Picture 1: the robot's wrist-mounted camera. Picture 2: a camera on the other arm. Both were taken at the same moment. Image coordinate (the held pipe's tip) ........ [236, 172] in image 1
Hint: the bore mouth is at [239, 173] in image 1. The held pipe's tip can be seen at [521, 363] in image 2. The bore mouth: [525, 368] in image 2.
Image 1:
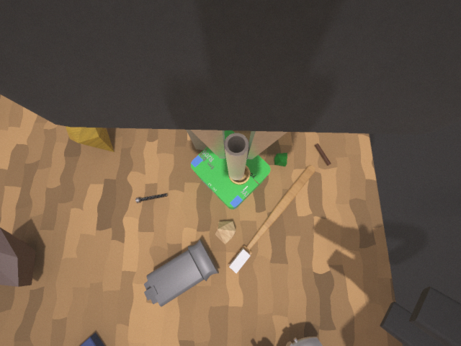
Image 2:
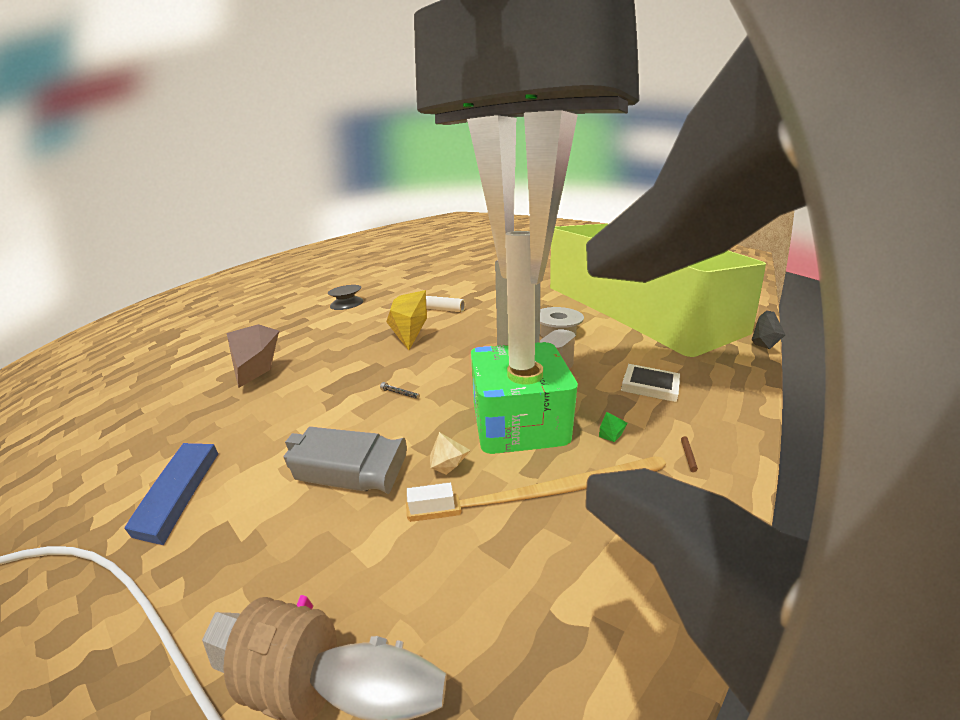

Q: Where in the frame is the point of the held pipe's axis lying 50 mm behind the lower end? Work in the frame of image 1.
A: [236, 155]
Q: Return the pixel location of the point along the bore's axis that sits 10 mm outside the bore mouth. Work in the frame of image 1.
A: [239, 170]
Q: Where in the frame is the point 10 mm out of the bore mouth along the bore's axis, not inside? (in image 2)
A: [525, 352]
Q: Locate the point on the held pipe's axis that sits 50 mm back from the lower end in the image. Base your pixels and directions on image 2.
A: [520, 275]
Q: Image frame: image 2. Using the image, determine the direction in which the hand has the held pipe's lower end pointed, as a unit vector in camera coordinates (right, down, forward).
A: [0.05, 0.89, 0.45]
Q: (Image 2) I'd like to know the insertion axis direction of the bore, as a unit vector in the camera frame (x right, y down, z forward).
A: [0.04, 0.89, 0.46]
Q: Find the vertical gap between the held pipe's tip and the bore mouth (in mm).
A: 1.9 mm
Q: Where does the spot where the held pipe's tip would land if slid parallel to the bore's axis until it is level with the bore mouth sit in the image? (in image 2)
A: [521, 366]
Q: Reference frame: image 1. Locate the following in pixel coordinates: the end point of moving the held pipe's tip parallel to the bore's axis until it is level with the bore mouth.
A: [236, 172]
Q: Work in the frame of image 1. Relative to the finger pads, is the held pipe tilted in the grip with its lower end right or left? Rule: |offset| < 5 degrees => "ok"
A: ok
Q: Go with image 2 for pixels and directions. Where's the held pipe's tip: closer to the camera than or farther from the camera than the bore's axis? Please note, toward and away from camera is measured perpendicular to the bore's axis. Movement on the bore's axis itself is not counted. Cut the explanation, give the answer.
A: farther
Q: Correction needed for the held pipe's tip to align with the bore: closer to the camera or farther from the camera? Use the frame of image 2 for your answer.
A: closer
